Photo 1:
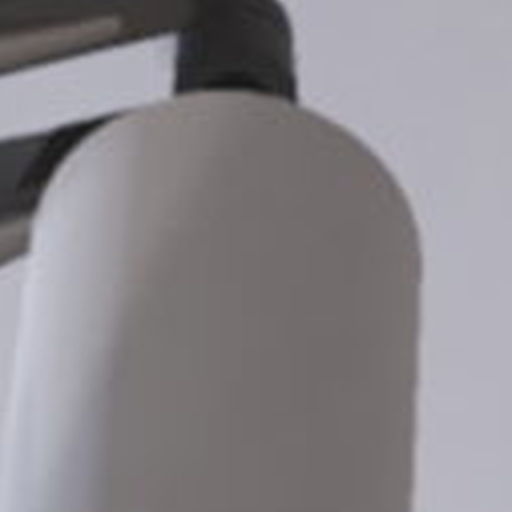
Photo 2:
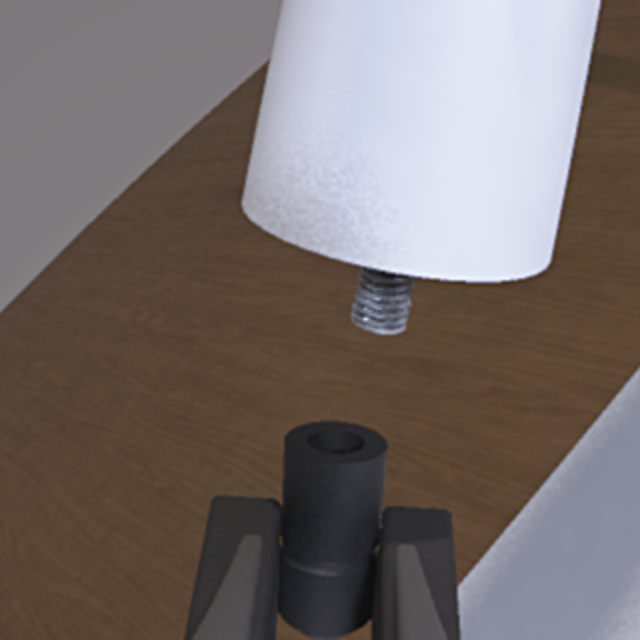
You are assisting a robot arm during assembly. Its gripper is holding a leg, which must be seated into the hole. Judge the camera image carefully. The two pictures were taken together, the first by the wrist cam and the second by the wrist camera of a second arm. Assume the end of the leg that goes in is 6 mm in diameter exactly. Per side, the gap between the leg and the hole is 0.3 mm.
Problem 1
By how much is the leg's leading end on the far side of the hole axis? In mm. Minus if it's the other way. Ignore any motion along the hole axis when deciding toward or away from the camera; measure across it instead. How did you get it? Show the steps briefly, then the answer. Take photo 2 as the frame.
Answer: Photo 2: leading end at (378, 323), hole at (335, 441)
Photo 1: leading end at (231, 201), hole at (235, 105)
Let g be the gap along the axis, d the offset away from photo 2's camera, and s the offset to the right in photo 2
s ≈ 3.6 mm
In photo 2 it looks 12.7 mm out along the axis: 0.91 g + 0.41 d - 0.01 s = 12.7
In photo 1 it looks -0.3 mm across the axis (right is positive): 0.96 d + 0.27 s = -0.3
Solving: g = 14.6 mm, d = -1.3 mm
Final answer: -1.3
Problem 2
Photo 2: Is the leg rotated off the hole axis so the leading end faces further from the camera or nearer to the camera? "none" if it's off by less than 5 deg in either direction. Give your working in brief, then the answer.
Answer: If it were straight, the leg would be seen about 72° from end-on
It's seen about 69° from end-on
Its rear end leans 72 - 69 = 3° nearer to the camera, so its leading end points further from the camera
Final answer: none
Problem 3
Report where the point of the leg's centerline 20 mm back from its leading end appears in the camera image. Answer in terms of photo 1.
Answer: (221, 322)
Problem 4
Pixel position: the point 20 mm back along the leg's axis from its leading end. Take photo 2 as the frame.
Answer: (413, 140)
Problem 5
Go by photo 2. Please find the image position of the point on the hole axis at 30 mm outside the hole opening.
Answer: (354, 174)
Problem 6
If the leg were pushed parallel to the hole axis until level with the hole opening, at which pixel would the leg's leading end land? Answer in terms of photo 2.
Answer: (368, 448)
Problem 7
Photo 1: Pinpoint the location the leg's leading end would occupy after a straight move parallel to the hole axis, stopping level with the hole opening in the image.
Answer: (231, 144)
